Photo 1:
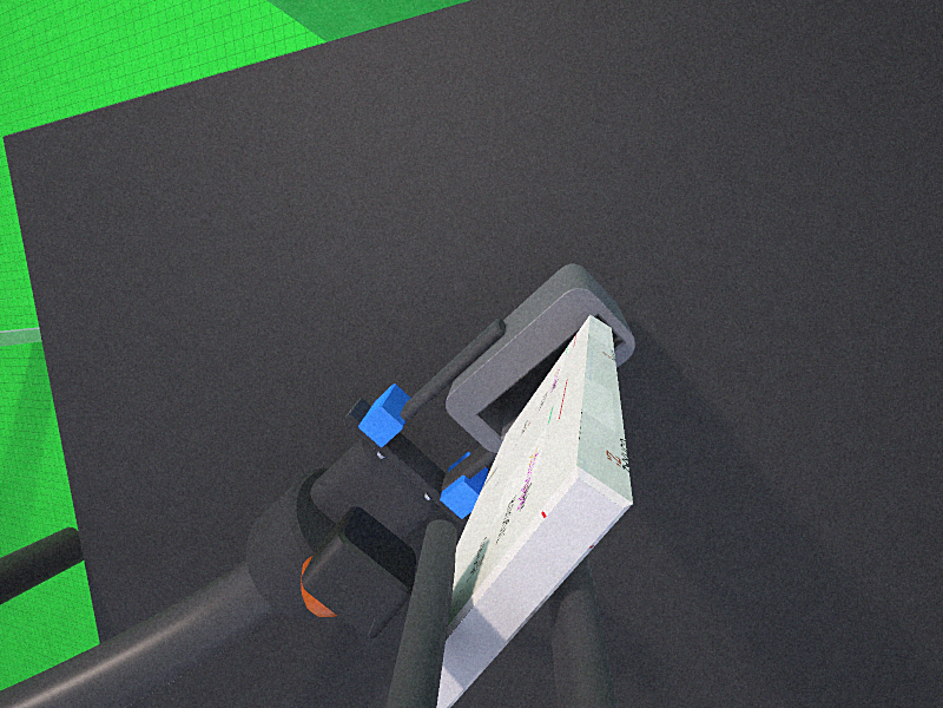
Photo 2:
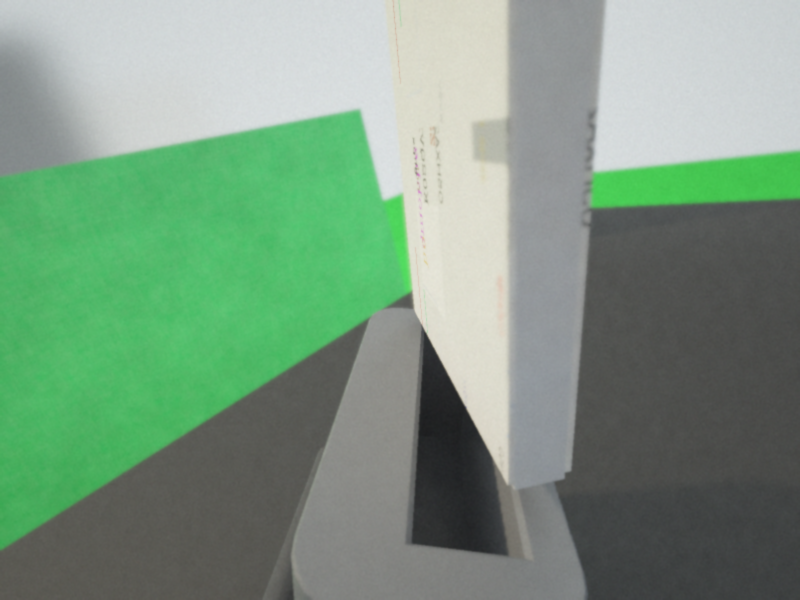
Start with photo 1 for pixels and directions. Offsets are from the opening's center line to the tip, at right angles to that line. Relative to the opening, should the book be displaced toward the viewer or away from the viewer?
Away from the viewer

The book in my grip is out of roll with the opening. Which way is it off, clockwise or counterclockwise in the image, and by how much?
Counterclockwise, by 15.1°.

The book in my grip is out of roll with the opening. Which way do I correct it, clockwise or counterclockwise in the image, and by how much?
Clockwise, by 15.1°.

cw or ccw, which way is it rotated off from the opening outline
ccw

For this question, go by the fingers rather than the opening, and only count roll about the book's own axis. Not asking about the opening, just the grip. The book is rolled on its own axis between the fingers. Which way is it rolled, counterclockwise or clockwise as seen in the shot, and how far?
Clockwise, 26.8°

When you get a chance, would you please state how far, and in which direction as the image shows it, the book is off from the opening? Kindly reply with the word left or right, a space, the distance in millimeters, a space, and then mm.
right 4.2 mm

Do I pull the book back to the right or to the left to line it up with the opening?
left

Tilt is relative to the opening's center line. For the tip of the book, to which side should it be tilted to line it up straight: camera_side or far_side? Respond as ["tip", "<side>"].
["tip", "camera_side"]

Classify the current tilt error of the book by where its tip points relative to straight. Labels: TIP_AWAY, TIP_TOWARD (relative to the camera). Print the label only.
TIP_AWAY

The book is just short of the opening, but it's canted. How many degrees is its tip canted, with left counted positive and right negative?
-5.8°

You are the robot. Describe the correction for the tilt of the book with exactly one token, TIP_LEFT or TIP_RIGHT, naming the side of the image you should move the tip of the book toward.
TIP_LEFT
